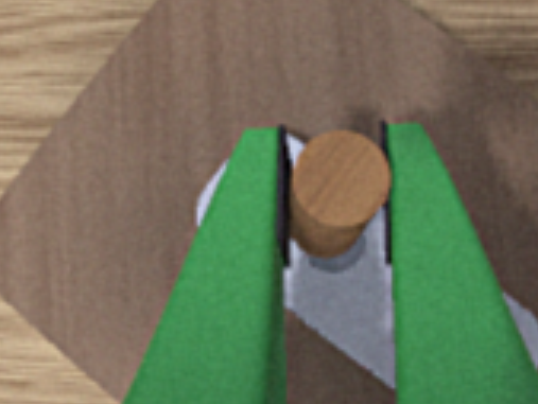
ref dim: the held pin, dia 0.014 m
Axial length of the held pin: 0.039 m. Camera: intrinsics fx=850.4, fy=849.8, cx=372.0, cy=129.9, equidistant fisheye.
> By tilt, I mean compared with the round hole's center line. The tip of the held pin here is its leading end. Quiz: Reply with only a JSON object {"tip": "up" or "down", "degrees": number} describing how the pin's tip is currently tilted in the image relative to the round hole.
{"tip": "down", "degrees": 3}
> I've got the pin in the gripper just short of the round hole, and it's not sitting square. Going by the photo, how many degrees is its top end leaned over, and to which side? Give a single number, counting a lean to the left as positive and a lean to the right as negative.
-7°
